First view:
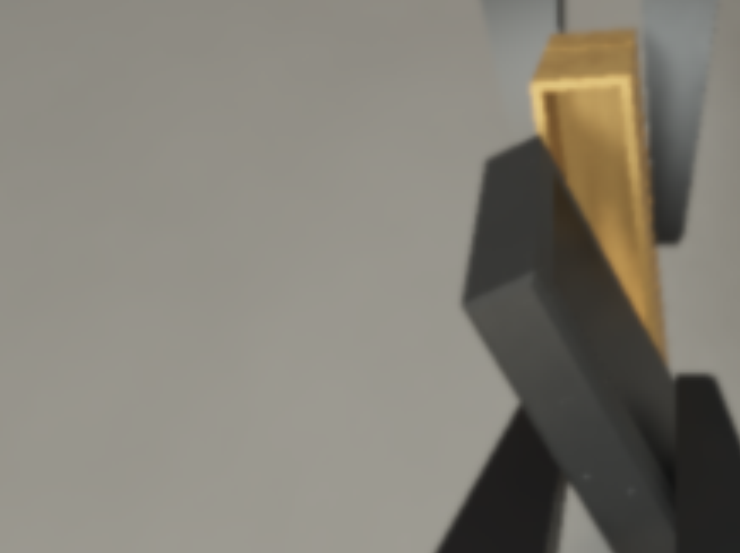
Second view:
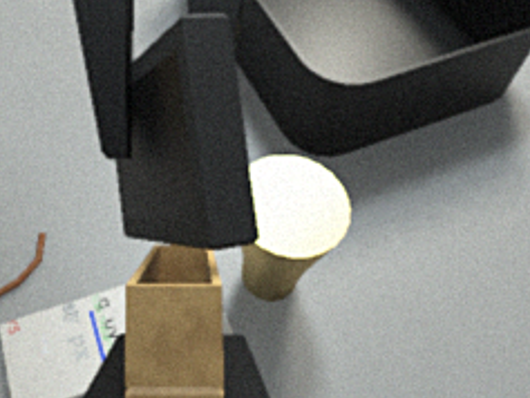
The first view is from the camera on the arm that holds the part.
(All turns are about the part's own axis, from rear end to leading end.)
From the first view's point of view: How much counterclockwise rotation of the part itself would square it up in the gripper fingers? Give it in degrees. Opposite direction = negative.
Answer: -25

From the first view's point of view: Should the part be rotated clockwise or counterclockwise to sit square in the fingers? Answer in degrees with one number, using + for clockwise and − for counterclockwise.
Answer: 25

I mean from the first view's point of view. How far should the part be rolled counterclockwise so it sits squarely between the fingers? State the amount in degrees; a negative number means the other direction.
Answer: -25
